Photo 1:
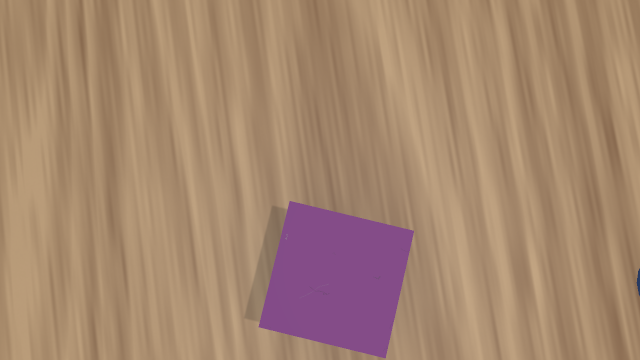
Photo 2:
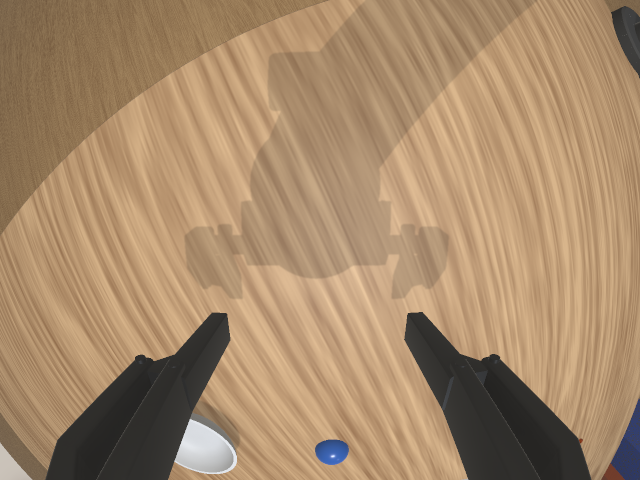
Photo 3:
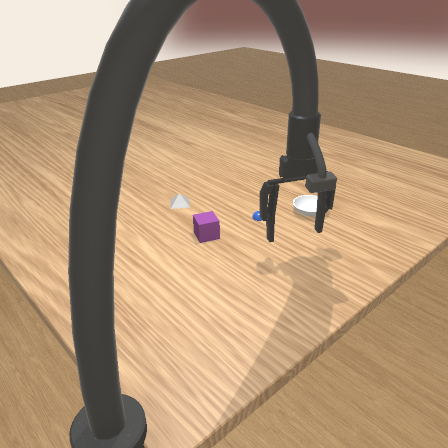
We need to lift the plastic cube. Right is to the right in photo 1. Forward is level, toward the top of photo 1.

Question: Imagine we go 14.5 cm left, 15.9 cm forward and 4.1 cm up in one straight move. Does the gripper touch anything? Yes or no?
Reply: No
